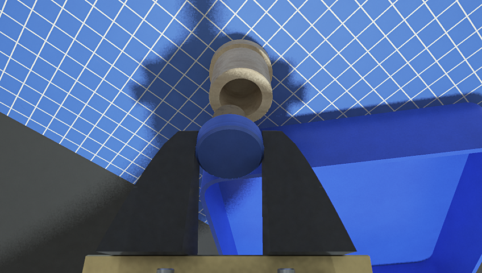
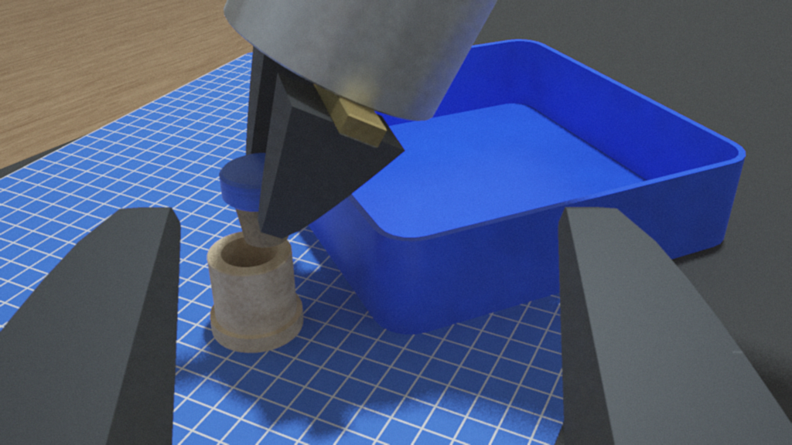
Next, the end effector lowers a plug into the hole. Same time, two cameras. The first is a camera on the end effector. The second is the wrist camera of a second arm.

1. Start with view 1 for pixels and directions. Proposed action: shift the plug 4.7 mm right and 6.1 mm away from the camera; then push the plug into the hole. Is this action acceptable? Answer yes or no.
No. That move goes the wrong way. Swing the plug's back end 2 degrees left, pivoting on its leading end. Shift the plug 4.7 mm right and 6.1 mm toward the camera. Then guide it straight in.
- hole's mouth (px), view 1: [240, 98]
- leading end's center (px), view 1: [229, 119]
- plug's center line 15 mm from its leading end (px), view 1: [229, 139]
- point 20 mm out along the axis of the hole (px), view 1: [240, 122]
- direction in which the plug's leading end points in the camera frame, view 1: [-0.04, -0.59, 0.81]
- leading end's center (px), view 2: [266, 236]
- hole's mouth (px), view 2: [249, 251]
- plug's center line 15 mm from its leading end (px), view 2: [262, 196]
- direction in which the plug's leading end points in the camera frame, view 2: [0.01, 0.87, 0.49]
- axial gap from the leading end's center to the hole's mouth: 8.0 mm
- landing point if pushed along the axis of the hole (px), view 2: [268, 256]
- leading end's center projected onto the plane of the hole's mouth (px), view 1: [230, 109]
